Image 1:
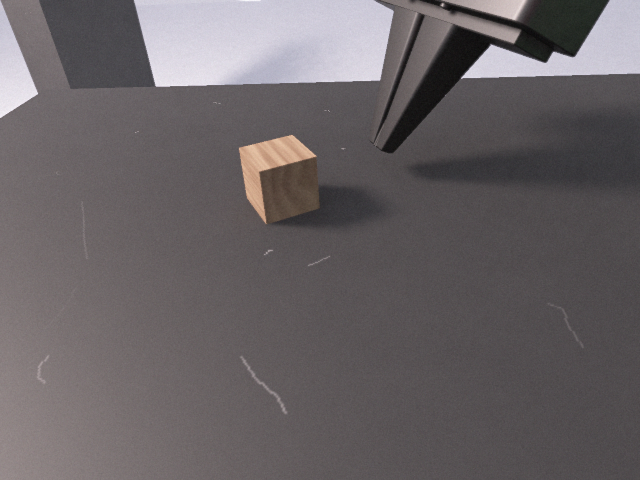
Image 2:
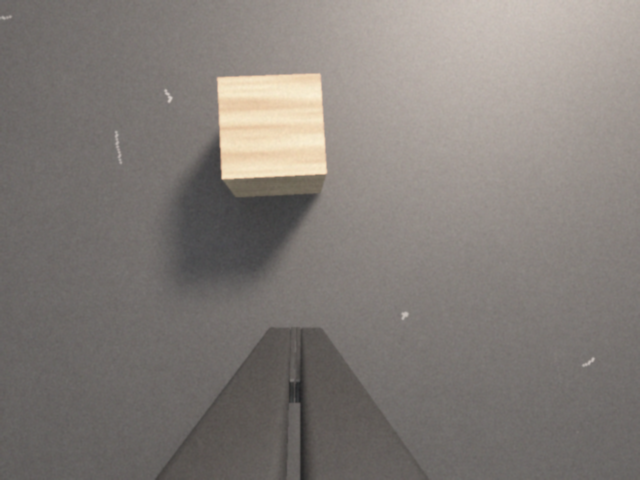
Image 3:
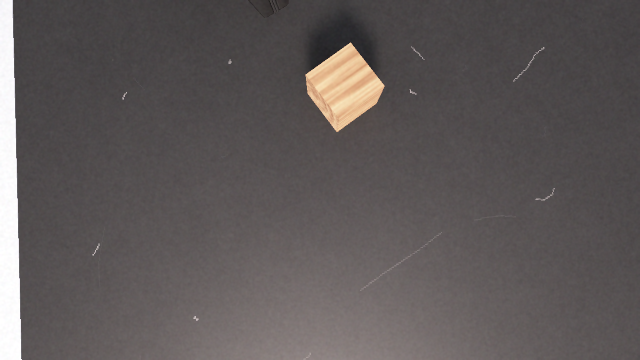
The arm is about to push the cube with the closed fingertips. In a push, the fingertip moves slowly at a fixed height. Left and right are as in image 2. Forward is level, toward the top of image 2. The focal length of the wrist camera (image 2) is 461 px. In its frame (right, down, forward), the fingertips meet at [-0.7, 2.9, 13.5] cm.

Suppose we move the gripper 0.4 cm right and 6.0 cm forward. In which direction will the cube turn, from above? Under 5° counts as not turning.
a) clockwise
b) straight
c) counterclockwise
c

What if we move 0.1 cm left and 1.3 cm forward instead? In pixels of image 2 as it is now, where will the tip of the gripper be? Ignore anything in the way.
[291, 291]

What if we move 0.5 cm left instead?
[277, 337]

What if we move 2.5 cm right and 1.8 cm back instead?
[380, 398]
